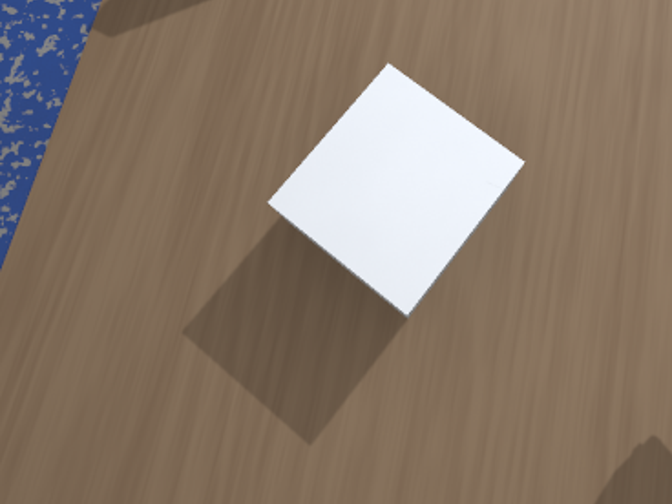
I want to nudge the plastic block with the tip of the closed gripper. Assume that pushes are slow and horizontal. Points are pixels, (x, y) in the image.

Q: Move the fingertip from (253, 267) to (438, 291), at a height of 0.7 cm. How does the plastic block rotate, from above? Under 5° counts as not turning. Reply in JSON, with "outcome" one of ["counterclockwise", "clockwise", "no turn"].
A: {"outcome": "counterclockwise"}
